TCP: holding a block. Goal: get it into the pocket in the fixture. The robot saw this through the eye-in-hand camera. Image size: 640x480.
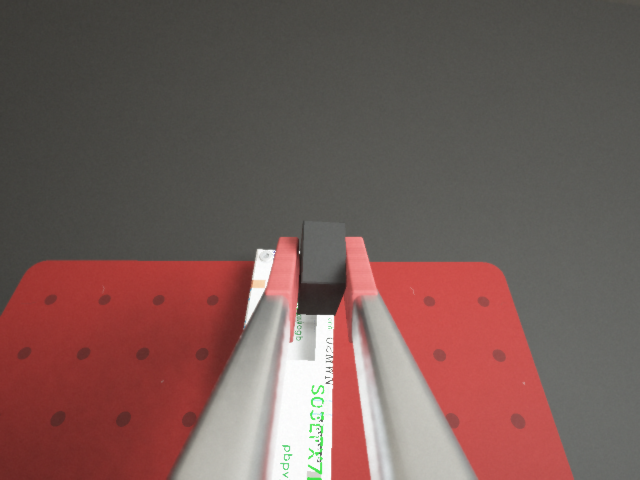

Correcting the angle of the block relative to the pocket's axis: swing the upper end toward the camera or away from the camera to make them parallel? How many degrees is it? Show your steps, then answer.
If it were straight, the block would be seen about 29° from end-on
It's seen about 24° from end-on
Its upper end leans 29 - 24 = 5° toward the camera, so its bottom points away from the camera
Answer: away, 5°
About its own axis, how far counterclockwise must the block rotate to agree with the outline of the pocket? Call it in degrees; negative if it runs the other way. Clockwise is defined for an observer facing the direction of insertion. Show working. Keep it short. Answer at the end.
Across its bottom, its midline runs from [298, 286] to [334, 287]
Matched to the pocket, that would run from [298, 285] to [334, 288]
So it's rolled about 2° counterclockwise
Answer: -2
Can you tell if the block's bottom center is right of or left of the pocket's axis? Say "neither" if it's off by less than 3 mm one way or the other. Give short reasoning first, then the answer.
Bottom at [316, 287], pocket at [299, 334]
Gap along the axis ≈ 40.8 mm
Pushed straight in, it lands at [317, 333]
Its miss has a component of 18.1 px right
Scale that way ≈ 2.32 px/mm
Offset = 18.1 / 2.32 = 7.8 mm
Answer: right
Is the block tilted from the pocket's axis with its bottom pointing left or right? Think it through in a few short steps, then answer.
Bottom at [316, 287]
20 mm back along its center line: [322, 259]
If it were straight, that would be at [315, 254]
The difference has a component of 5.9 px right
At about 3.39 px/mm, that's 5.9 / 3.39 = 1.7 mm
Its upper end leans asin(1.7 / 20) = 5° that way, so its bottom points left
Answer: left
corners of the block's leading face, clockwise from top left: [299, 260], [334, 261], [335, 316], [296, 314]
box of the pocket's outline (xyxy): [279, 309, 317, 361]
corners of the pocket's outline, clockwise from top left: [284, 309], [317, 310], [315, 361], [279, 359]
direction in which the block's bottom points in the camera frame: [-0.10, 0.51, 0.85]
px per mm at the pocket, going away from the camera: 2.2
